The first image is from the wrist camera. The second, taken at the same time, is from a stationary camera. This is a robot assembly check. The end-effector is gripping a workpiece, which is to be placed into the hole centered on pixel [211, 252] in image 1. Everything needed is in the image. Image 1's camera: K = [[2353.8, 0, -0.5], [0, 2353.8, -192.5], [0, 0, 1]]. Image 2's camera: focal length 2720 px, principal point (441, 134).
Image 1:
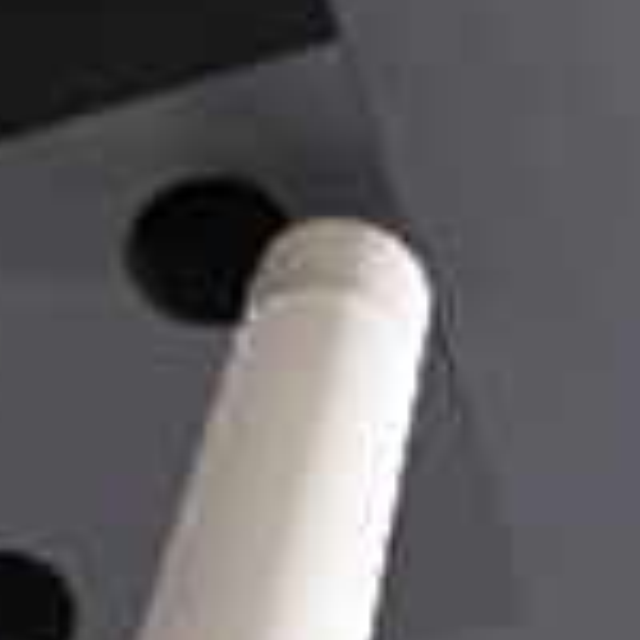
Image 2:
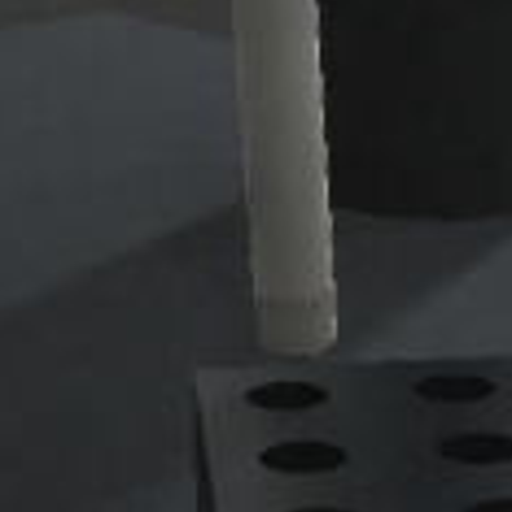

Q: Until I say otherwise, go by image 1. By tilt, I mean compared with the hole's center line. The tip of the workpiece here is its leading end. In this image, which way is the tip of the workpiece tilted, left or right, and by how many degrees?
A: Right, 14 degrees
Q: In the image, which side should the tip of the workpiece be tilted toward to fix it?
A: Left
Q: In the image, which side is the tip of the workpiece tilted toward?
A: Right
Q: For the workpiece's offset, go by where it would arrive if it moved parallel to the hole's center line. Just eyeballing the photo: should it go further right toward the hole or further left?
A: It should go further left.
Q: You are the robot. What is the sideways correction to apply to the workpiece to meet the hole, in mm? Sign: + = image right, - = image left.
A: -9.5 mm
